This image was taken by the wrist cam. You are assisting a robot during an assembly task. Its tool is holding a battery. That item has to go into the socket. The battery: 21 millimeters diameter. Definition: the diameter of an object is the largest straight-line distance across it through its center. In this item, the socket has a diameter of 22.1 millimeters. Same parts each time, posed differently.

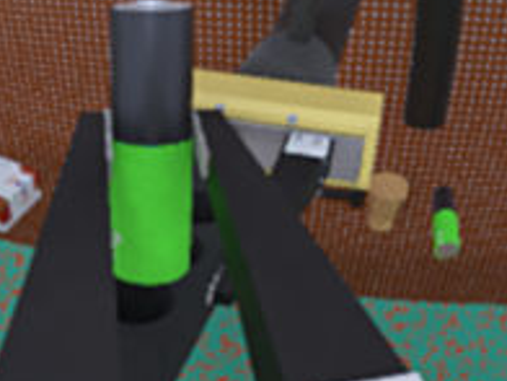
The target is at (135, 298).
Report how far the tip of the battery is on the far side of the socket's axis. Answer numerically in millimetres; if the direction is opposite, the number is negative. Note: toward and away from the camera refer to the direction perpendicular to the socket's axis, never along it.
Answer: -0.4
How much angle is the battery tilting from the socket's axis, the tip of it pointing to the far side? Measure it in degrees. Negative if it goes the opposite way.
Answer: -10.9
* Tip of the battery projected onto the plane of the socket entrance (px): (147, 300)

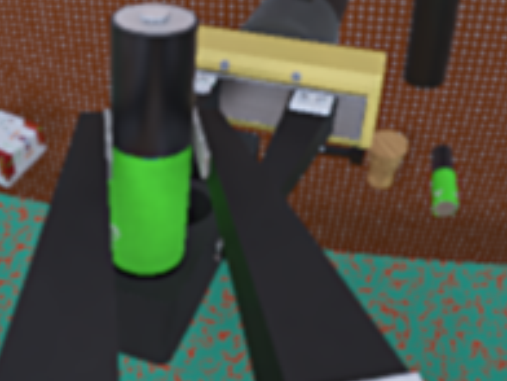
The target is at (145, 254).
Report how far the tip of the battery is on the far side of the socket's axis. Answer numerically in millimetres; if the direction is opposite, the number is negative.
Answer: 0.0
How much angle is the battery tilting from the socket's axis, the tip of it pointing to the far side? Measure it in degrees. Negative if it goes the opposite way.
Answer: 0.0
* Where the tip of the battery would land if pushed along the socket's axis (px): (145, 254)

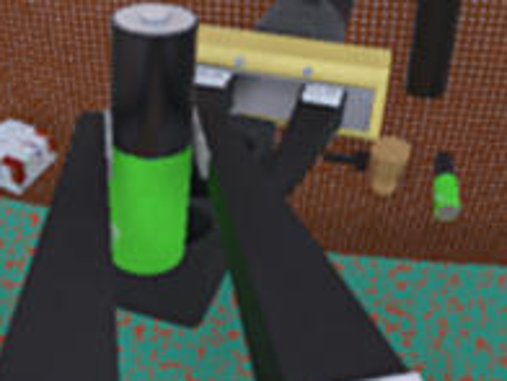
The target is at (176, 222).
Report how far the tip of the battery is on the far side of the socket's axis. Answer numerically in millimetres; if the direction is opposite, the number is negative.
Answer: -16.0
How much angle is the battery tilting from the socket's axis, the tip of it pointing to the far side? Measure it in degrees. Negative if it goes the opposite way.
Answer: 2.0
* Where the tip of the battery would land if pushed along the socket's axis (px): (145, 253)

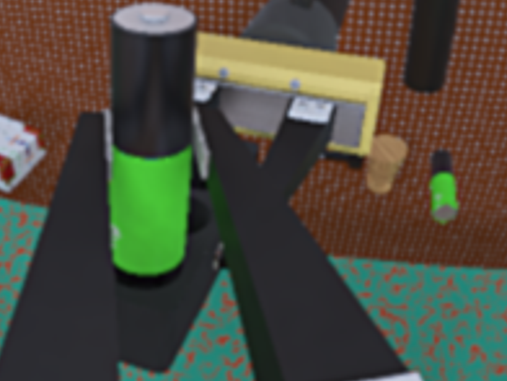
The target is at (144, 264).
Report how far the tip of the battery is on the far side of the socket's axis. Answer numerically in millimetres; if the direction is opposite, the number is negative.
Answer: 0.2
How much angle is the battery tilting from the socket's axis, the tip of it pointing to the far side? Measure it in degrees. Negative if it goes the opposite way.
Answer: -0.1
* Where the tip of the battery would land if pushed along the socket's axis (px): (145, 263)

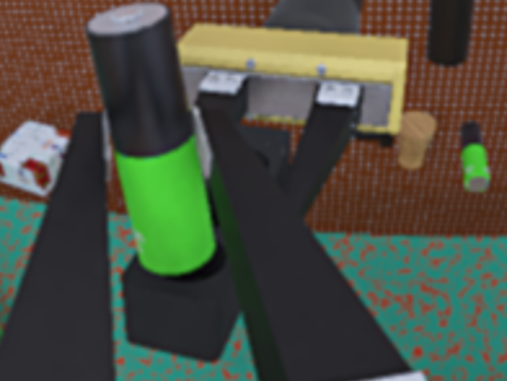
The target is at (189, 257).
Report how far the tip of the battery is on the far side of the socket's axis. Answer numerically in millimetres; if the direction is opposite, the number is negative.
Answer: -6.5
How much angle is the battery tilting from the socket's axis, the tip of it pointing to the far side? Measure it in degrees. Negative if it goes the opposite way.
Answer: -2.2
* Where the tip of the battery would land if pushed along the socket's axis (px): (177, 272)

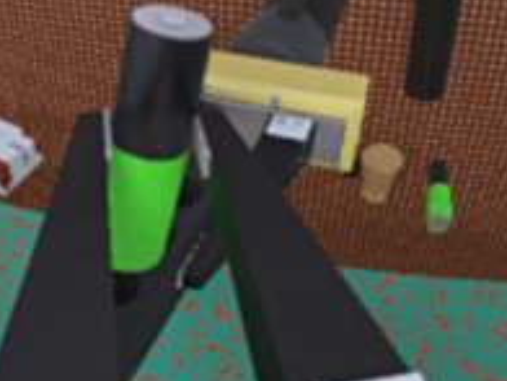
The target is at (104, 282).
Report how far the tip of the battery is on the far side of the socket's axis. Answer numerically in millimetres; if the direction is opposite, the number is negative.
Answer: 1.7
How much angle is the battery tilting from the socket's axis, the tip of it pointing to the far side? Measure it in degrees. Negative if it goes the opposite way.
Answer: 1.6
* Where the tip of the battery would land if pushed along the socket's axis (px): (124, 279)

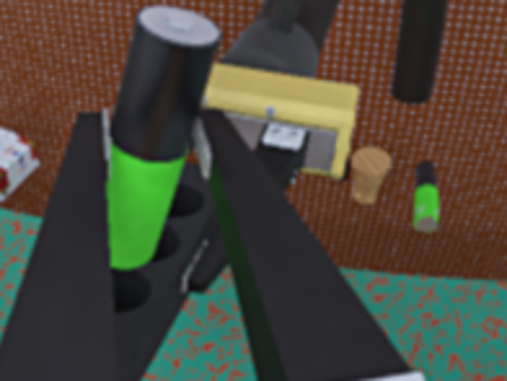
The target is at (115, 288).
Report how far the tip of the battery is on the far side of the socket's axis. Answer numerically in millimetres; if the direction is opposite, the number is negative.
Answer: -6.5
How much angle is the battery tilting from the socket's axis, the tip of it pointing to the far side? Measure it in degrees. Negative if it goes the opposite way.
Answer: 3.7
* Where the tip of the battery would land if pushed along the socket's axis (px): (115, 302)

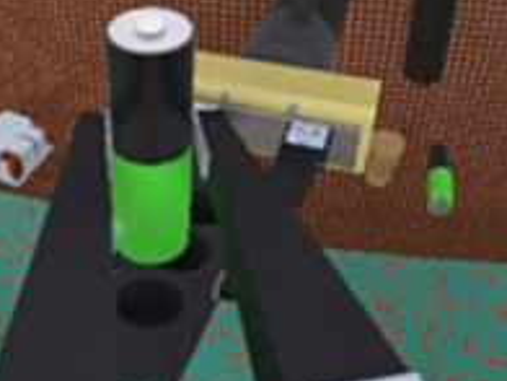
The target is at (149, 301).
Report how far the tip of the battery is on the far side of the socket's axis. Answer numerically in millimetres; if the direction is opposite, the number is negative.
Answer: -0.2
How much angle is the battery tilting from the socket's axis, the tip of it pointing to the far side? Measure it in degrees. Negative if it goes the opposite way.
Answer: 6.4
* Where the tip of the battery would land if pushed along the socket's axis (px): (148, 302)
